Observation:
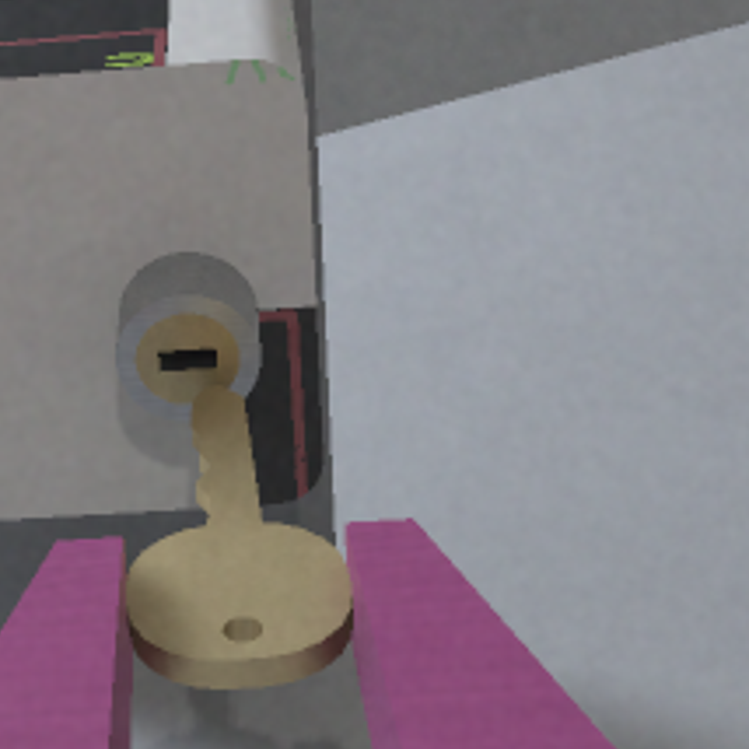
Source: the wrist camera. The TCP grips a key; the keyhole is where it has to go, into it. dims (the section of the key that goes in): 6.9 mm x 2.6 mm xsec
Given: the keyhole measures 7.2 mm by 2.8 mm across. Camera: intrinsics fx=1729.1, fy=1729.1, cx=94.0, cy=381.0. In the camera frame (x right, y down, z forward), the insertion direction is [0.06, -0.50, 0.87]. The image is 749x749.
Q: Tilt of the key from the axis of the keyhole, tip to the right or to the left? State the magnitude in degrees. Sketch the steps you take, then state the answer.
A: Tip at (214, 395)
50 mm back along its center line: (244, 652)
If it were straight, that would be at (216, 650)
The difference has a component of 28.5 px to the right
At about 10.19 px/mm, that's 28.5 / 10.19 = 2.8 mm
Its rear end leans asin(2.8 / 50) = 3° that way, so its tip points to the left
So: 3 deg left
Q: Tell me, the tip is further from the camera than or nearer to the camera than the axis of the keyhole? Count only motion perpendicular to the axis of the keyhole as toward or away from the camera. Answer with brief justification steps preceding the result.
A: Tip at (214, 395), keyhole at (187, 359)
Gap along the axis ≈ 1.5 mm
Pushed straight in, it lands at (214, 389)
Its miss has a component of 29.1 px further from the camera
Scale that way ≈ 7.04 px/mm
Offset = 29.1 / 7.04 = 4.1 mm
So: further
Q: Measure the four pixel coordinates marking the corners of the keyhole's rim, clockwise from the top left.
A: (157, 351), (215, 347), (217, 367), (159, 371)
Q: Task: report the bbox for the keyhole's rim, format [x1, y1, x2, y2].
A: [157, 347, 217, 371]
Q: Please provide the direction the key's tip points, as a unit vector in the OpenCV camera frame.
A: [0.00, -0.50, 0.87]
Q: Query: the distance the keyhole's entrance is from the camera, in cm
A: 21.3 cm
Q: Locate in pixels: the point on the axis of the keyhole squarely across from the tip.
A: (187, 365)
